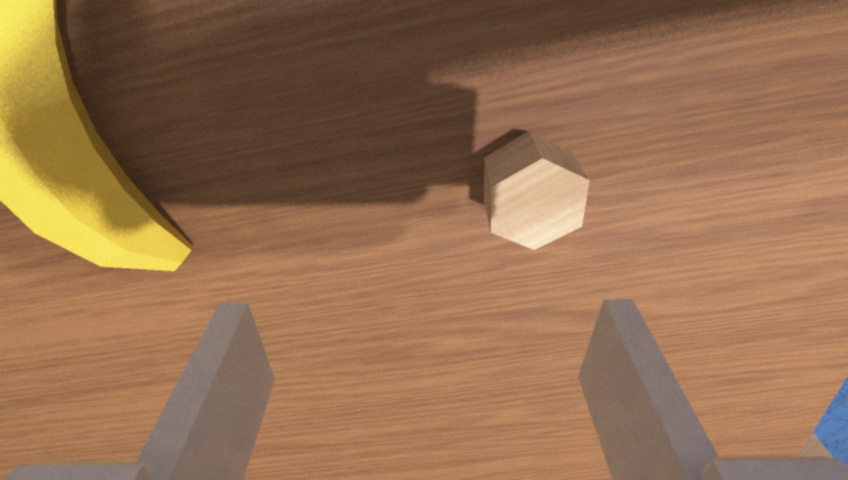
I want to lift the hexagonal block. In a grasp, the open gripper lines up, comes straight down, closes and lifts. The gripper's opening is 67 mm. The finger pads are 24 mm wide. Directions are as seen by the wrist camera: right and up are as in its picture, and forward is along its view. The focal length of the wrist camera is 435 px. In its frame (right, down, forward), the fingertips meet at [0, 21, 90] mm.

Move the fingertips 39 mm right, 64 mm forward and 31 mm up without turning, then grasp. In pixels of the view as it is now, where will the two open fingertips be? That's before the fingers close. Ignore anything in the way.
[441, 210] and [631, 208]

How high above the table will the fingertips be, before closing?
16 mm

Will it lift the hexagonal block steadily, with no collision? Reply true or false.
true

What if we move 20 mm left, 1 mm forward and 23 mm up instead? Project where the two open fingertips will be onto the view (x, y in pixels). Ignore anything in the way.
[170, 228] and [490, 226]

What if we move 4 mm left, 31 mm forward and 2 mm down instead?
[288, 321] and [530, 319]
